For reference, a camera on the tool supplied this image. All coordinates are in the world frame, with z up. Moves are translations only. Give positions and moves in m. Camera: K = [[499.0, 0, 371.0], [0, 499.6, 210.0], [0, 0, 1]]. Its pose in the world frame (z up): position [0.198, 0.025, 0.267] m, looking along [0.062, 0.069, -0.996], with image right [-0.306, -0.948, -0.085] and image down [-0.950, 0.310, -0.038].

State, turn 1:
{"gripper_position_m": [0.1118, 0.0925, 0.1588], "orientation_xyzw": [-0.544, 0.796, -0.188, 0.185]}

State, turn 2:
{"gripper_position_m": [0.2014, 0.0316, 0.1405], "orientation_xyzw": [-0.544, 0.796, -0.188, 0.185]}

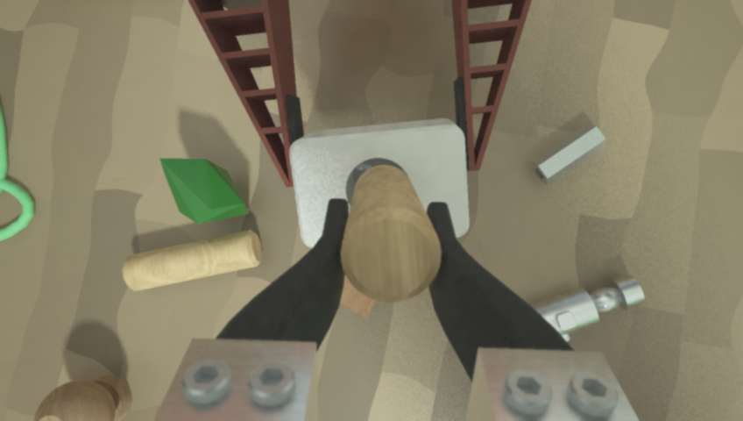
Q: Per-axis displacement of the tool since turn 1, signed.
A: [0.0896, -0.0609, -0.0183]
